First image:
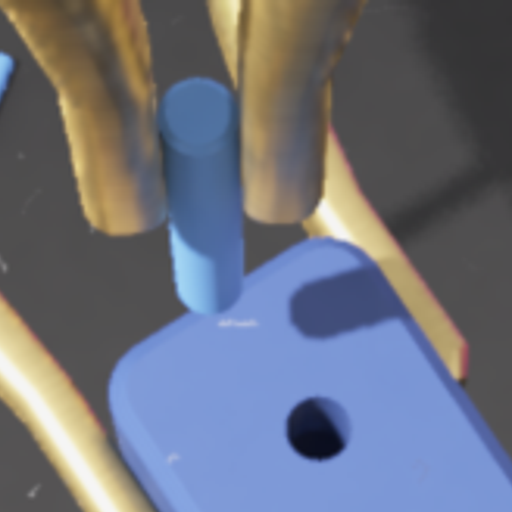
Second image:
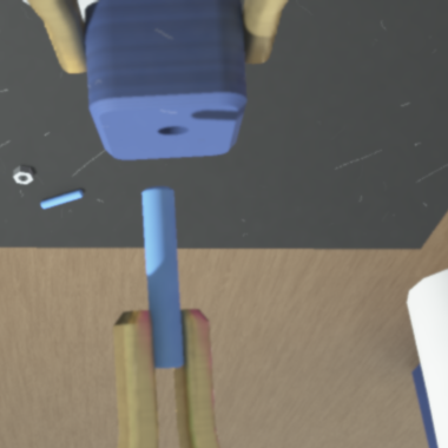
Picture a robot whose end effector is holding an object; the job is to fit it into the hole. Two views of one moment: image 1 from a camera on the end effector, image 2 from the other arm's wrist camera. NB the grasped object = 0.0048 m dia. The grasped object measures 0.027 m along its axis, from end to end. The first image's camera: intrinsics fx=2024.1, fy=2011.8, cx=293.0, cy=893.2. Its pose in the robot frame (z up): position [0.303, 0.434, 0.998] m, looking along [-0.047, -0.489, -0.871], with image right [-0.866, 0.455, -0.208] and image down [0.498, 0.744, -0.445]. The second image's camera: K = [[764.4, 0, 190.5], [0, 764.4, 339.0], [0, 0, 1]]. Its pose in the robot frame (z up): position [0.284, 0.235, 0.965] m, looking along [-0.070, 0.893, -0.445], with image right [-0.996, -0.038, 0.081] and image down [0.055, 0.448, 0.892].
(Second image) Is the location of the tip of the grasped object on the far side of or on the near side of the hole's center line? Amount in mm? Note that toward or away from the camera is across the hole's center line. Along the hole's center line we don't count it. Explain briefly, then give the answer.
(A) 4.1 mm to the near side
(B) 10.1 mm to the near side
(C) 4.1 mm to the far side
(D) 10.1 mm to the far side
The second image: tip at [157, 188], hole at [173, 130]
The first image: tip at [210, 285], hole at [318, 428]
Let g be the gap along the axis, d the offset away from the second image's camera, and s the offset to the right in the second image
s ≈ -2.9 mm
In the second image it looks 8.3 mm out along the axis: 0.96 g + 0.27 d = 8.3
In the first image it looks 9.4 mm out along the axis: 0.3 g - 0.76 d + 0.58 s = 9.4
Solving: g = 11.5 mm, d = -10.1 mm
Answer: B
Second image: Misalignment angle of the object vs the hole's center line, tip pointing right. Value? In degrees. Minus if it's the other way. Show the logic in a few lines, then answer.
Tip at [157, 188]
20 mm back along its center line: [165, 321]
If it were straight, that would be at [165, 321]
The difference has a component of 0.0 px right
At about 6.67 px/mm, that's 0.0 / 6.67 = 0.0 mm
Its back end leans asin(0.0 / 20) = 0° that way
Answer: 0
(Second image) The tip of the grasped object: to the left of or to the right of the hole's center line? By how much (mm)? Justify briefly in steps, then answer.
Tip at [157, 188], hole at [173, 130]
Gap along the axis ≈ 11.5 mm
Pushed straight in, it lands at [153, 112]
Its miss has a component of 18.5 px left
Scale that way ≈ 6.37 px/mm
Offset = 18.5 / 6.37 = 2.9 mm
Answer: 2.9 mm left
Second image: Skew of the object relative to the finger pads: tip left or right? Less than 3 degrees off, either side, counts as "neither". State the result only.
neither
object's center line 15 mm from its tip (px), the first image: [204, 198]
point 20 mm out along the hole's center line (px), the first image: [326, 339]
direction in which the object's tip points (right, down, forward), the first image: [-0.01, 0.07, 1.00]
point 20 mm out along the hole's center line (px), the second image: [180, 252]
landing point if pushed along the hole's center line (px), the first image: [215, 340]
